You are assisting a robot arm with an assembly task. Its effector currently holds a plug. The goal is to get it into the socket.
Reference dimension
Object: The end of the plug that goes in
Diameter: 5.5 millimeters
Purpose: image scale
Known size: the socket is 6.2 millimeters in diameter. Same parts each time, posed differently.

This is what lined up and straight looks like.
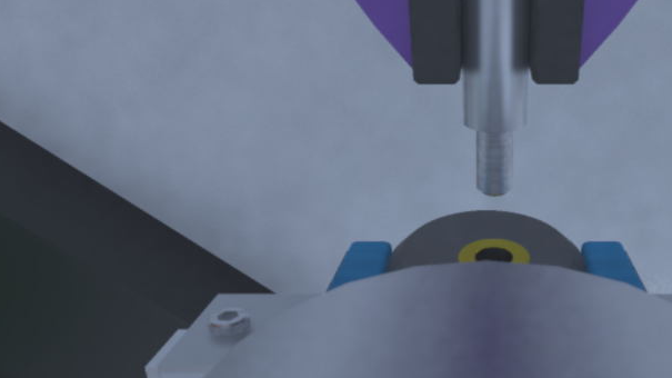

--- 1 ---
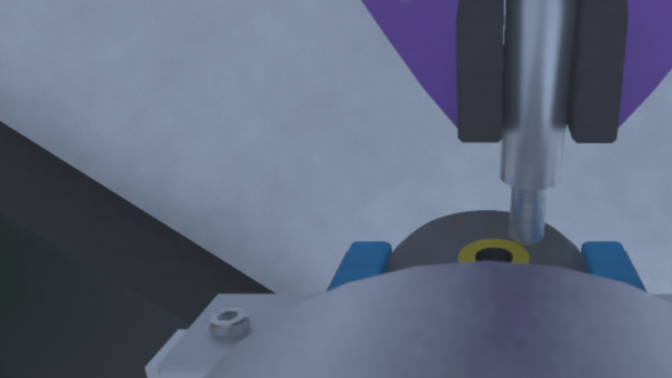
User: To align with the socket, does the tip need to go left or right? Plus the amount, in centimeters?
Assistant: left, 0.50 cm
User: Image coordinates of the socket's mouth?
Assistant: x=493, y=257

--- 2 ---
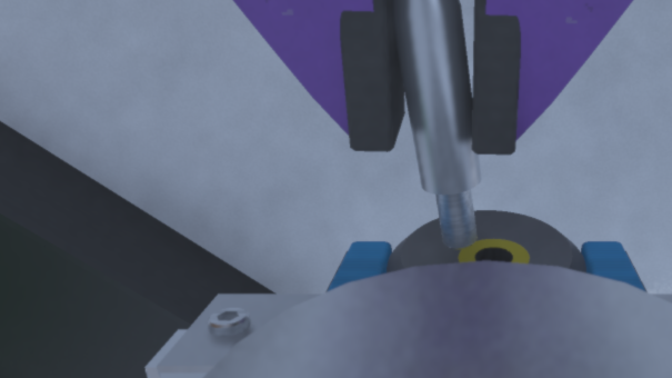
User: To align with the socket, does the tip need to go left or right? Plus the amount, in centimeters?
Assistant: right, 0.53 cm
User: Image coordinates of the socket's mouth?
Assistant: x=493, y=257

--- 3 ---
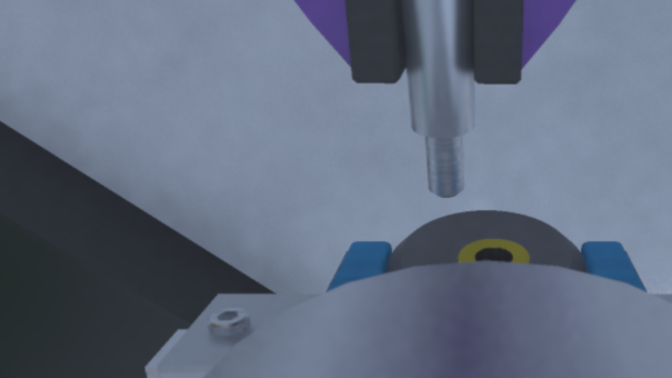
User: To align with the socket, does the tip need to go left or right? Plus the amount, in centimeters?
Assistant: right, 0.72 cm
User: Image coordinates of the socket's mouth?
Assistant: x=493, y=257

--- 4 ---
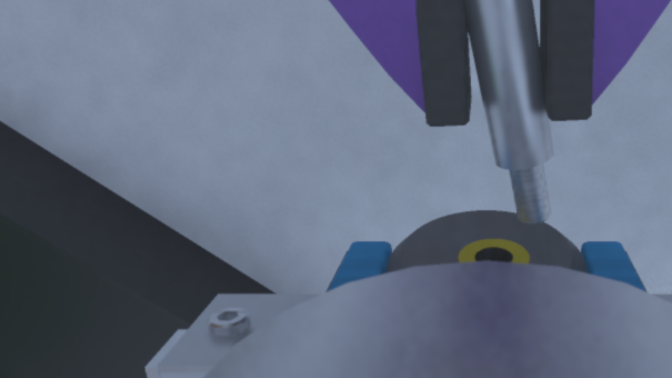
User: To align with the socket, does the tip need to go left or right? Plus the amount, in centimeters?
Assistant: left, 0.65 cm
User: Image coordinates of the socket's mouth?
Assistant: x=493, y=257

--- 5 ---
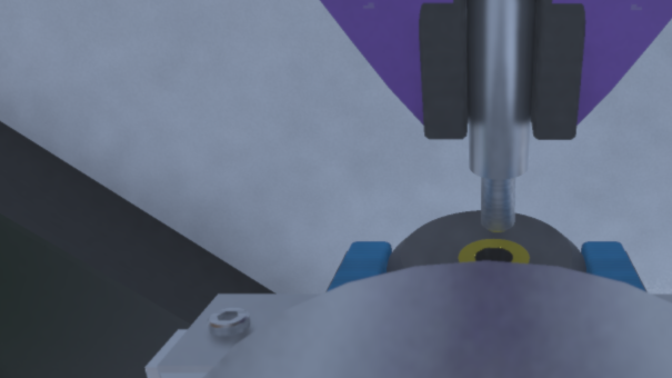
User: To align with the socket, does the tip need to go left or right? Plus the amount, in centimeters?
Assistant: left, 0.05 cm
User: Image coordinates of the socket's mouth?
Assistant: x=493, y=257

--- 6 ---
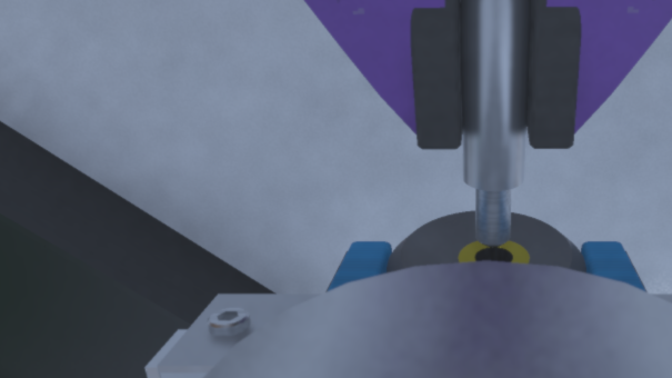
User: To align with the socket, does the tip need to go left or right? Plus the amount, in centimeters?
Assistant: right, 0.02 cm
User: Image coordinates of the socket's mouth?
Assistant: x=493, y=257

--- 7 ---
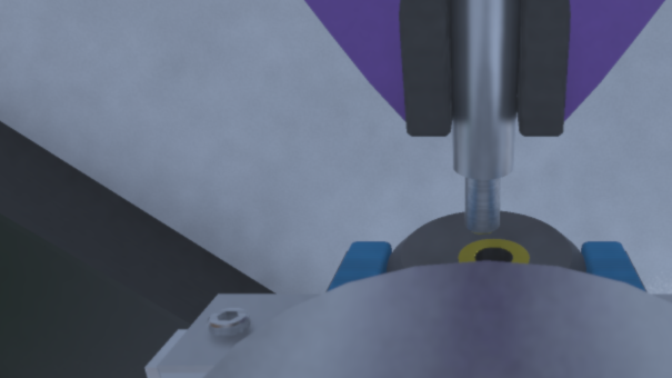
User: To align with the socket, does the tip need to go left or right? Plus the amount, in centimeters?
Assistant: right, 0.19 cm
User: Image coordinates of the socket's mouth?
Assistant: x=493, y=257
